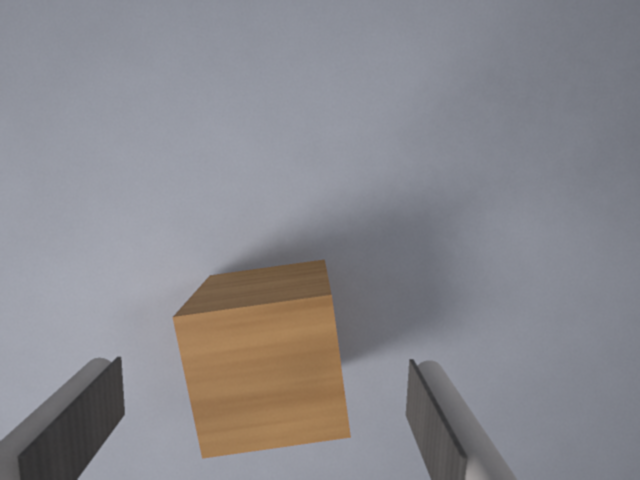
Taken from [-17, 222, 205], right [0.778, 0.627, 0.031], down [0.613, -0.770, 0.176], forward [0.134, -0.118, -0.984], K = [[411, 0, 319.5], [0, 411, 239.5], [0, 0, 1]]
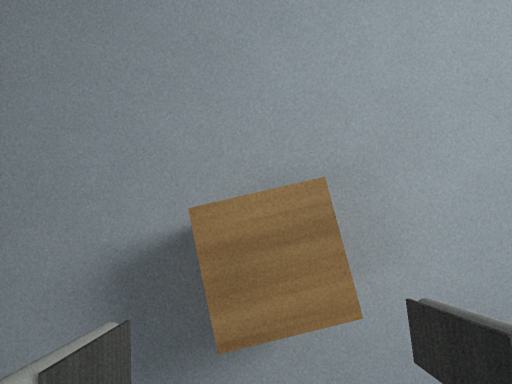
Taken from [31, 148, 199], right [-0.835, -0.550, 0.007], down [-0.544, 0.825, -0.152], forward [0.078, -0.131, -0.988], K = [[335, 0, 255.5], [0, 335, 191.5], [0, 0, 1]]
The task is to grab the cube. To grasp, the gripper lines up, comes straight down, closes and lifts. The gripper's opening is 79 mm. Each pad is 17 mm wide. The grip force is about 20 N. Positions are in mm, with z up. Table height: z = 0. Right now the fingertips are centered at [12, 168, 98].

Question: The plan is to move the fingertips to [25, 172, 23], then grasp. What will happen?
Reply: A finger hits the cube on the way in.

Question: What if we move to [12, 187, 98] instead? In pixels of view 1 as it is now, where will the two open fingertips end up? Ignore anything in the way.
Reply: [164, 333] and [452, 336]

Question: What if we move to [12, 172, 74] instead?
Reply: [163, 338] and [398, 340]

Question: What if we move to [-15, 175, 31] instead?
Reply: [151, 254] and [335, 257]

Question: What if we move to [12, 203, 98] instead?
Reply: [198, 289] and [490, 293]
